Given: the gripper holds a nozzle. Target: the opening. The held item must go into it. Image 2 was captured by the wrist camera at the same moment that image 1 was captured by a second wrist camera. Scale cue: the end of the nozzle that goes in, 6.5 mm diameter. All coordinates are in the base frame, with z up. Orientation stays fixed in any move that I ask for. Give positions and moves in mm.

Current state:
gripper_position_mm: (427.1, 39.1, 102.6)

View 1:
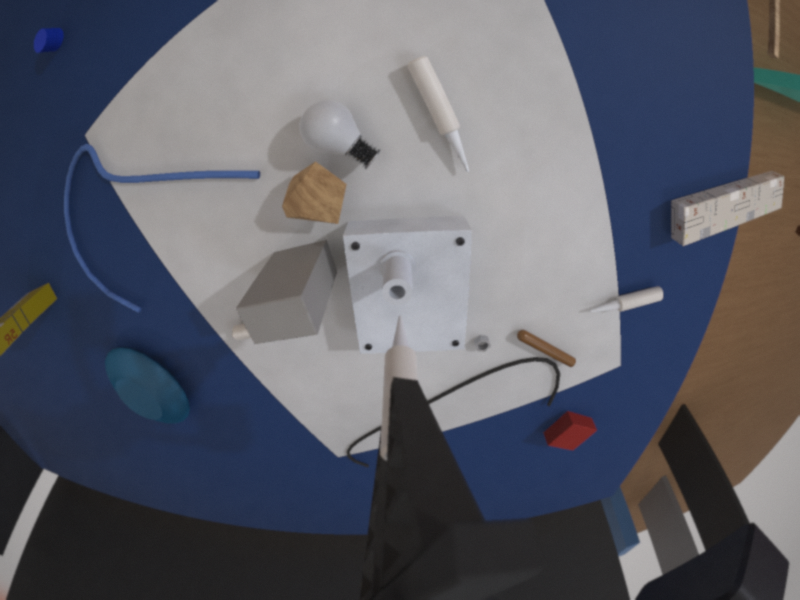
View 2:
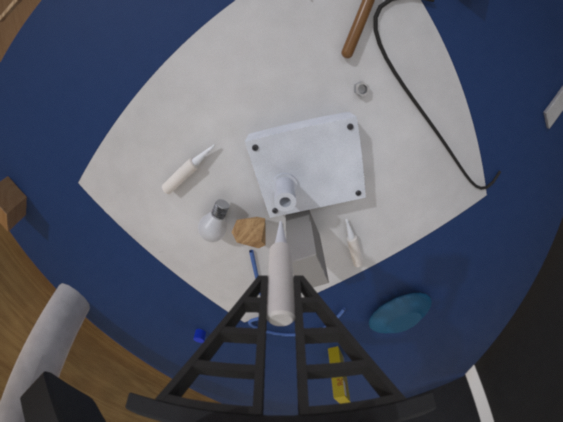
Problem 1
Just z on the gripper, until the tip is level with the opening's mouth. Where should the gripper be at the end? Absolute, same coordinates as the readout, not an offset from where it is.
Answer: (427.1, 39.1, 81.1)

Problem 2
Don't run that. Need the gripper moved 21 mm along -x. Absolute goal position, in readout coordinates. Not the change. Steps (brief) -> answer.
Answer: Now at (427.1, 39.1, 102.6)
Move by (-21.0, 0.0, 0.0)
x: 427.1 - 21.0 = 406.1
y: 39.1 + 0.0 = 39.1
z: 102.6 + 0.0 = 102.6
=> (406.1, 39.1, 102.6)
